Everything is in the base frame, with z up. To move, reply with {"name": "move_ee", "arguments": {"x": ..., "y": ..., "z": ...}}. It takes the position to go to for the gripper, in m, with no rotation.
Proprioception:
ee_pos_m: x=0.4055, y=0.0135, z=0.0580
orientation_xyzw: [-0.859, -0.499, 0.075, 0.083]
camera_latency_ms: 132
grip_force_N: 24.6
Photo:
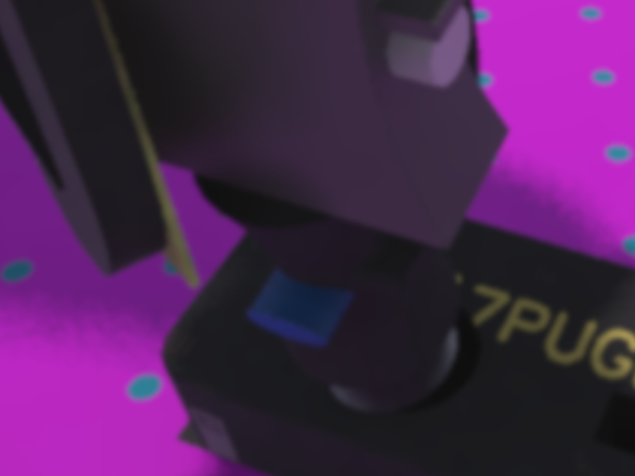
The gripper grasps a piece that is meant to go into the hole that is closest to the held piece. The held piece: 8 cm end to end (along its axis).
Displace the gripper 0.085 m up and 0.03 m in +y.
{"name": "move_ee", "arguments": {"x": 0.4055, "y": 0.0435, "z": 0.1430}}

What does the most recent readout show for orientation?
[-0.859, -0.499, 0.075, 0.083]
